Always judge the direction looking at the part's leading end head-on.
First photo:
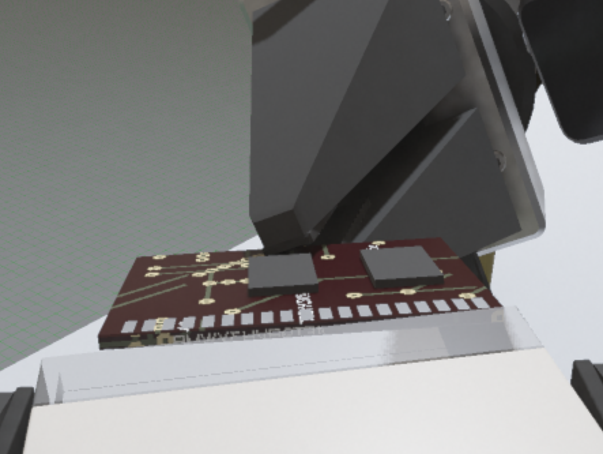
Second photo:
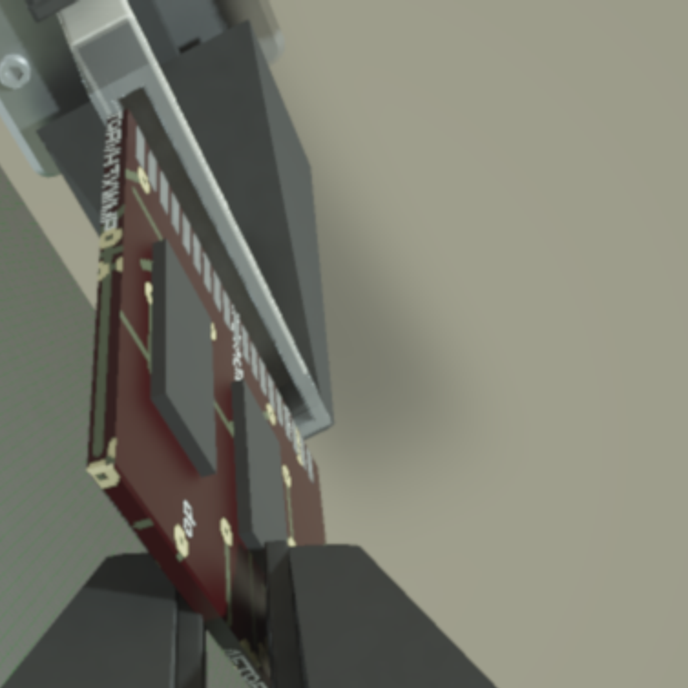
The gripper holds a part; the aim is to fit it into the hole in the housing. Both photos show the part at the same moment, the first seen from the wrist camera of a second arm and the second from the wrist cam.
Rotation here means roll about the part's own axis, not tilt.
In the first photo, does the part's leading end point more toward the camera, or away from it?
toward
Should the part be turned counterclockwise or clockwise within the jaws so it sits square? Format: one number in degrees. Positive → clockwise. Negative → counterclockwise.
-20
